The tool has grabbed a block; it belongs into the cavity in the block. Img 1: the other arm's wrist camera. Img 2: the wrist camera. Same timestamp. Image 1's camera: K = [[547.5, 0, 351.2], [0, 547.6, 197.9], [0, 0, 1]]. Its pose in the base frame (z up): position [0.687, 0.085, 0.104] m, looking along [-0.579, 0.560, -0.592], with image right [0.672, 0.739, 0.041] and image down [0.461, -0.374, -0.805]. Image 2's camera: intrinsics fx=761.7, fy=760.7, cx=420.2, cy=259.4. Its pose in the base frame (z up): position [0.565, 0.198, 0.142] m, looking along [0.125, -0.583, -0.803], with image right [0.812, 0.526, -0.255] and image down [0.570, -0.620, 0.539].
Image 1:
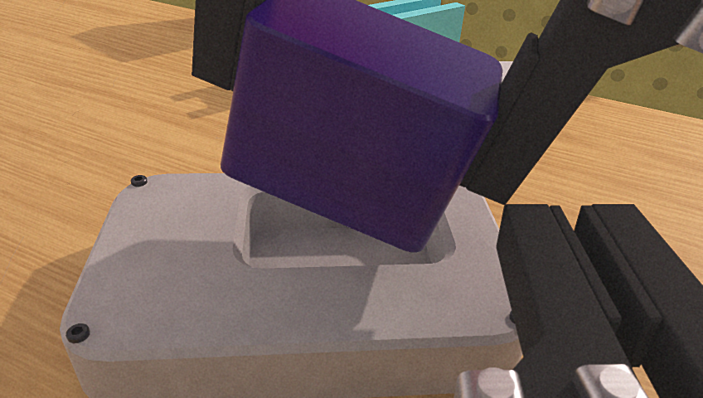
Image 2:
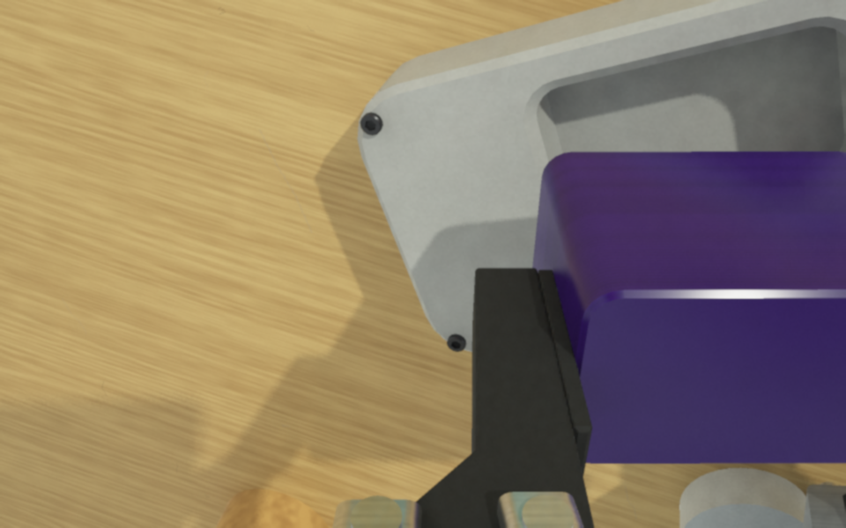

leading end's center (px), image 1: (335,179)
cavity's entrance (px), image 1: (343,218)
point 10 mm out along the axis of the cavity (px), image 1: (344,186)
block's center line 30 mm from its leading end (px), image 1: (377,63)
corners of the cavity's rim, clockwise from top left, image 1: (248,185), (427,183), (452,257), (239,262)
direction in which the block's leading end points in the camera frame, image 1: [-0.29, 0.72, 0.63]
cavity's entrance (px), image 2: (693,148)
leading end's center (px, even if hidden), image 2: (685,230)
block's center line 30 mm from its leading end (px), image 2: (755,360)
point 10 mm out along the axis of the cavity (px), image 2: (695,175)
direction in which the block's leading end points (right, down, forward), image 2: [0.00, -0.57, 0.82]
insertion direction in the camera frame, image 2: [0.25, -0.54, 0.80]
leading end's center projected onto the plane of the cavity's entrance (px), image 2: (682,183)
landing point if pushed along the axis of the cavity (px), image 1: (334,234)
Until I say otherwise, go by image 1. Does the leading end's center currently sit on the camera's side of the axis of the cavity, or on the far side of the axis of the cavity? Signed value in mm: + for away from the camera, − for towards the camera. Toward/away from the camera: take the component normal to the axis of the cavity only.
-6
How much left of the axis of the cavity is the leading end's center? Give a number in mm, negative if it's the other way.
2
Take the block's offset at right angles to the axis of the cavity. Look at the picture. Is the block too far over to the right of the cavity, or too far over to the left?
left
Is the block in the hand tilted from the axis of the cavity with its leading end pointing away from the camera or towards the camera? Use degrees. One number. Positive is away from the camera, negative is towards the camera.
4.6
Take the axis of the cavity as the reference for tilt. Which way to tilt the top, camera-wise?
Away from the camera.
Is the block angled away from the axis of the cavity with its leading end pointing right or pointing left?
left
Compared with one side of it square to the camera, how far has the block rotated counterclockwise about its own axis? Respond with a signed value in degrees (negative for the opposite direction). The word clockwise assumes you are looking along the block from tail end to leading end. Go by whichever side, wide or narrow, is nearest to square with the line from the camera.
-4.6
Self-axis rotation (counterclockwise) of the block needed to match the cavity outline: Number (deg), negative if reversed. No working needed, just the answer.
19.7
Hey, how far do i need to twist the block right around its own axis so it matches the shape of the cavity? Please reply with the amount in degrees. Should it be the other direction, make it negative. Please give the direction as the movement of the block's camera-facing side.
19.7
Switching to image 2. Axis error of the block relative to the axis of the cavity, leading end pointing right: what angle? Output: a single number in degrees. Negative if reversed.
-14.4
